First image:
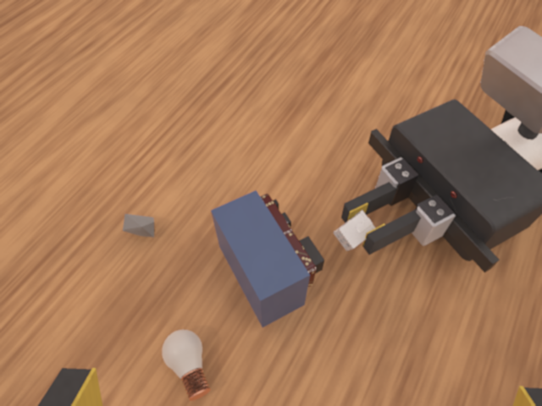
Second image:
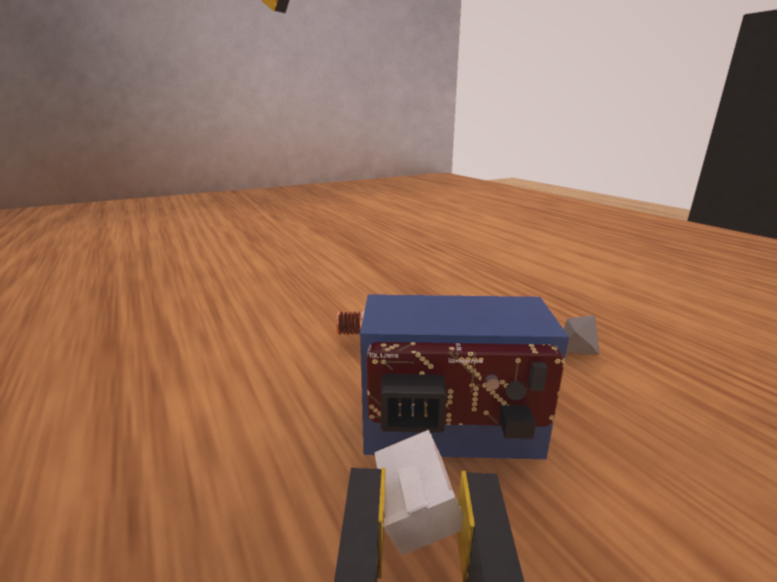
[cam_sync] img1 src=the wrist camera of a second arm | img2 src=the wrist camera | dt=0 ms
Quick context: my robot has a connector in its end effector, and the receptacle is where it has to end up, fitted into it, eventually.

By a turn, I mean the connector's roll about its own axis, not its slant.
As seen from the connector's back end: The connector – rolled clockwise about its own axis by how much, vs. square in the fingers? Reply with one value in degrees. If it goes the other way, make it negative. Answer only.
-22.7
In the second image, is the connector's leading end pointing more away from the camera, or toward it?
away
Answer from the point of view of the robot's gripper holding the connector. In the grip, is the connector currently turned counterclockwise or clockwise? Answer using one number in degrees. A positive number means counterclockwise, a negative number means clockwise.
+22.7
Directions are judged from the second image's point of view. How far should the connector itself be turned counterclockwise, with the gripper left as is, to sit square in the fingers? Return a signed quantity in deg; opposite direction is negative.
-22.7
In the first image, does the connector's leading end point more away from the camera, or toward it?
toward
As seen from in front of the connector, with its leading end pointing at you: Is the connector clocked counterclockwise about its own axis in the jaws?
no
